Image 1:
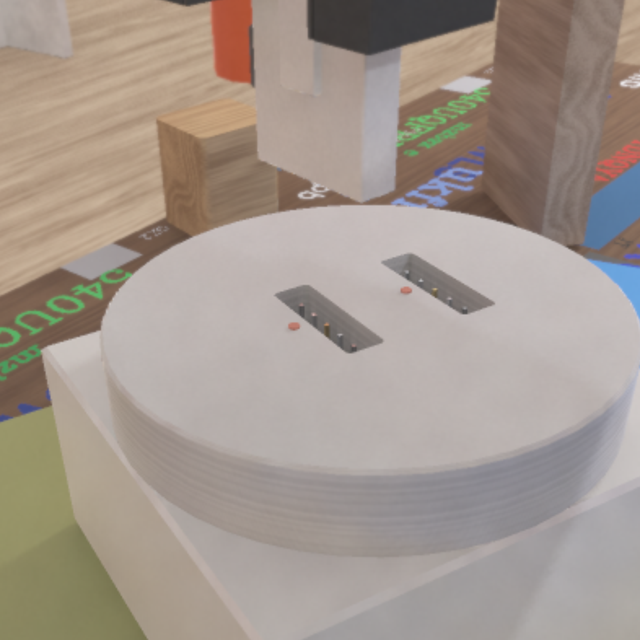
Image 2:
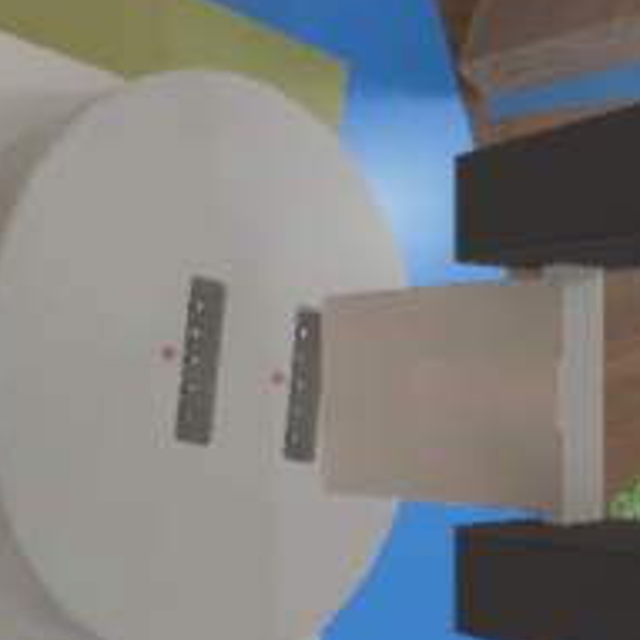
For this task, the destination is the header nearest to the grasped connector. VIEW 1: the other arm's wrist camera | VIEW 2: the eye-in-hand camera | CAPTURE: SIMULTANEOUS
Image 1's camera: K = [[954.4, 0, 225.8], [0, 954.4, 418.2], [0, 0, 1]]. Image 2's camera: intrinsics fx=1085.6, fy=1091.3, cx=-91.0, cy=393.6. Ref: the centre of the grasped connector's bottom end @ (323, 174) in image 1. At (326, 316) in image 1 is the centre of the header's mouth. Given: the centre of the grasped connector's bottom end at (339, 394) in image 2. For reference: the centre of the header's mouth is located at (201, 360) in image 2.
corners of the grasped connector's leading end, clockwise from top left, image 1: (256, 159), (289, 148), (396, 191), (361, 204)
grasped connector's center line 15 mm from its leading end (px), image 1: (323, 71)
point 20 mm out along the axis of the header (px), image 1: (326, 206)
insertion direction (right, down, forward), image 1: [0.06, 0.82, 0.58]
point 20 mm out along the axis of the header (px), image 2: (312, 355)
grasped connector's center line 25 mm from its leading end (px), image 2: (542, 394)
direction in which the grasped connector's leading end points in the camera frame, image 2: [-0.50, 0.00, 0.86]
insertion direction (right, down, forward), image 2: [-0.50, 0.01, 0.86]
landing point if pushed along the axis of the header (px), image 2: (176, 395)
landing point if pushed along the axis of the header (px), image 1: (323, 338)

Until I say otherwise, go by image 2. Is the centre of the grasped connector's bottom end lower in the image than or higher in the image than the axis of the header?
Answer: lower

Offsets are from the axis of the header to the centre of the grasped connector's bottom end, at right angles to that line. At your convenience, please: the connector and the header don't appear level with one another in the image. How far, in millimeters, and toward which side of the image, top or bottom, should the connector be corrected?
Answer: Toward the top, 5.0 mm

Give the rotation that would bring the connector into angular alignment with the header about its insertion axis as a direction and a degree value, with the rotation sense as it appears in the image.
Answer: clockwise 8 deg

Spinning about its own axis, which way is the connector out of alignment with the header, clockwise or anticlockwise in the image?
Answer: It's out anticlockwise.

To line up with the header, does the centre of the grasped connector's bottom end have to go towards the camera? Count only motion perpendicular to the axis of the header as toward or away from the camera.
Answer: no

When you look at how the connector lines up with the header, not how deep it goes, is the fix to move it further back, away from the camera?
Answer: Yes

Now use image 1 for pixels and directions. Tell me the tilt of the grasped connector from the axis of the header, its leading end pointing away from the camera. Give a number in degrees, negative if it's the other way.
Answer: 0
